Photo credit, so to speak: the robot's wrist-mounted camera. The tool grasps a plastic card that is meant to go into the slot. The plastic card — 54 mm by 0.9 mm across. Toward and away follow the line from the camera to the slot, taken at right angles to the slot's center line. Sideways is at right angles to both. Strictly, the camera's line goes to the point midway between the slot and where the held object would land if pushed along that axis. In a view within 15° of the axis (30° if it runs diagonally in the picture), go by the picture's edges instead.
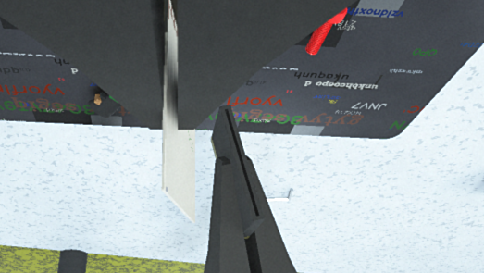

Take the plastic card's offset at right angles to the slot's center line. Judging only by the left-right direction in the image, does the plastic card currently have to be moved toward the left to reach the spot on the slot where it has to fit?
No
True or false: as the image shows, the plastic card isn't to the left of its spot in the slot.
False
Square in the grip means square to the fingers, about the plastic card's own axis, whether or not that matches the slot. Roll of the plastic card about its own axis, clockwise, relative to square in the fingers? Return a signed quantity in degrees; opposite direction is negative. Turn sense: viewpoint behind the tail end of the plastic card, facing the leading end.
0
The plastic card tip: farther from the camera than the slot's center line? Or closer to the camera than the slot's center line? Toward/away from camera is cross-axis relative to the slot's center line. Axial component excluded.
Closer
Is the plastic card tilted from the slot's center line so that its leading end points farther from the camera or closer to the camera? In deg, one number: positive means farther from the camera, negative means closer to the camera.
11
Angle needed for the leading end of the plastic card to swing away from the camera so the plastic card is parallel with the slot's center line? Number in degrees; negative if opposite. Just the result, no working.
-11
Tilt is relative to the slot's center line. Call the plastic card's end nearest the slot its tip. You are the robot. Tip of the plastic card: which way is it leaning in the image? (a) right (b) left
a
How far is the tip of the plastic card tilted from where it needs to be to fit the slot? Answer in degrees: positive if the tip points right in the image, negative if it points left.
+6°
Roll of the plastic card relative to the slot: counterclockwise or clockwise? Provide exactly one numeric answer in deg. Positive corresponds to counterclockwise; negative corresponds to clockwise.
-13
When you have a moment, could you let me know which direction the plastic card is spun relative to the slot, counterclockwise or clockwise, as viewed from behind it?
Clockwise
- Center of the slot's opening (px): (241, 159)
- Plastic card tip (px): (194, 160)
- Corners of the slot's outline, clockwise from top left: (225, 110), (228, 110), (259, 213), (255, 214)
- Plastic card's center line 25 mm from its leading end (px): (188, 145)
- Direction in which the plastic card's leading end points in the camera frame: [0.13, 0.30, 0.94]
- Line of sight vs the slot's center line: 24°
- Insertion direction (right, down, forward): [-0.04, 0.43, 0.90]
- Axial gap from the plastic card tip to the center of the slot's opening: 13 mm
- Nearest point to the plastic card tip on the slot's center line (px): (246, 149)
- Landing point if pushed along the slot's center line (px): (191, 170)
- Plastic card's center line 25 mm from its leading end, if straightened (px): (199, 136)
